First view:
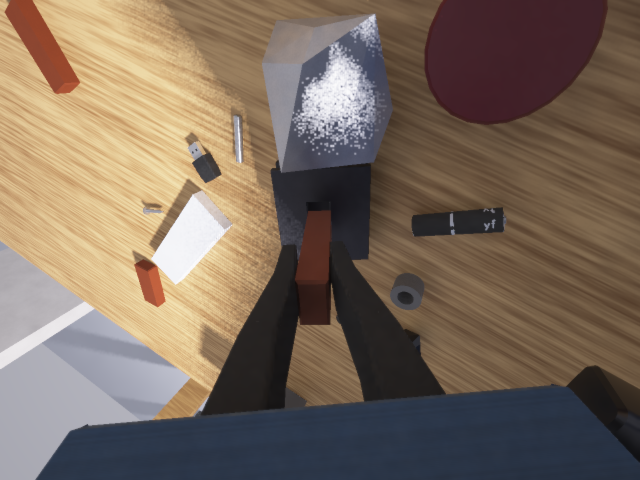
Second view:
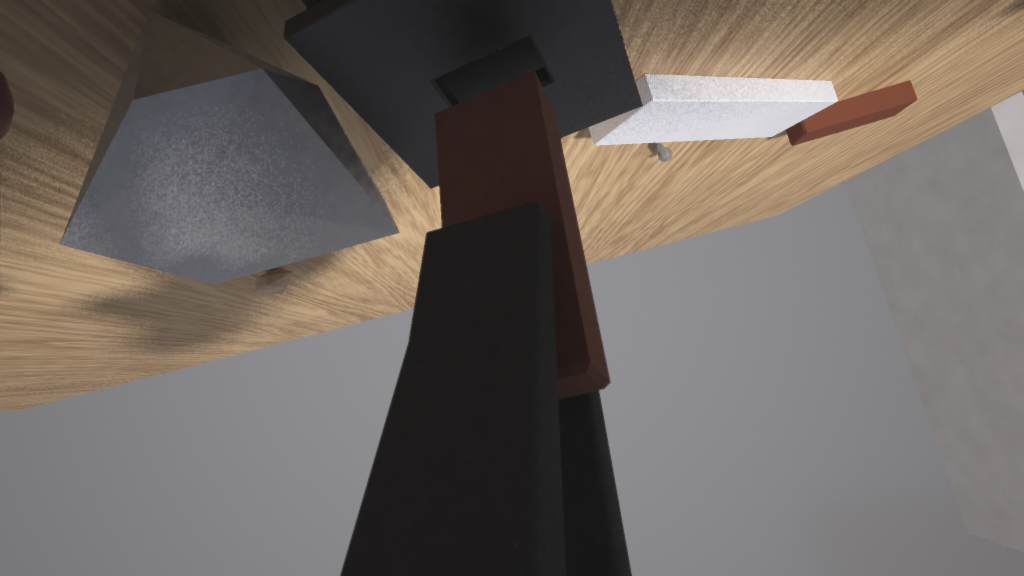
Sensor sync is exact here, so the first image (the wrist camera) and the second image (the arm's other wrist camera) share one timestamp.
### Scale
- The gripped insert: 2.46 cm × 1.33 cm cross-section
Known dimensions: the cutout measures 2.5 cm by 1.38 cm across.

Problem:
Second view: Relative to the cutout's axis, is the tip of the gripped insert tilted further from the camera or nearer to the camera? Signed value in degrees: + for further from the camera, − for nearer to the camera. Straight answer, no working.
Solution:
0.0
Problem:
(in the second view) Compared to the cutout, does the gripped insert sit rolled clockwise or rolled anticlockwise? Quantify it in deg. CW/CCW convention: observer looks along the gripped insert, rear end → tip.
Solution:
clockwise, 0.6 deg
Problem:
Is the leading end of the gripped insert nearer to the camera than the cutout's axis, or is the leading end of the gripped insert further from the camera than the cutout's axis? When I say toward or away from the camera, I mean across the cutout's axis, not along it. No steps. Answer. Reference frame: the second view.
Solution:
nearer
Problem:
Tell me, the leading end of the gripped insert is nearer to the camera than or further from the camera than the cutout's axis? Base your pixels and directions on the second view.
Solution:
nearer
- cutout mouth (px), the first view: [319, 220]
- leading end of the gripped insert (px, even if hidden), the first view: [320, 228]
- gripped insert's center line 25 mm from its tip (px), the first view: [318, 249]
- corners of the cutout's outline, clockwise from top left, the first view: [307, 203], [329, 202], [330, 237], [310, 237]
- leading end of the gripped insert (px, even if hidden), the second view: [495, 109]
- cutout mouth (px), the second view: [493, 81]
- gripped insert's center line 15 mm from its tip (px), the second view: [501, 158]
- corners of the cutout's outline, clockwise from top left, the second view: [433, 82], [529, 37], [550, 81], [461, 119]
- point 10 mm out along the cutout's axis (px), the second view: [497, 111]
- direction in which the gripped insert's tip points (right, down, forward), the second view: [-0.11, -0.88, 0.47]
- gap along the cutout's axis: 10.3 mm
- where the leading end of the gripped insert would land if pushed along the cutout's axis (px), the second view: [491, 77]
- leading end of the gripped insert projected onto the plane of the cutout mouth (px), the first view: [321, 220]
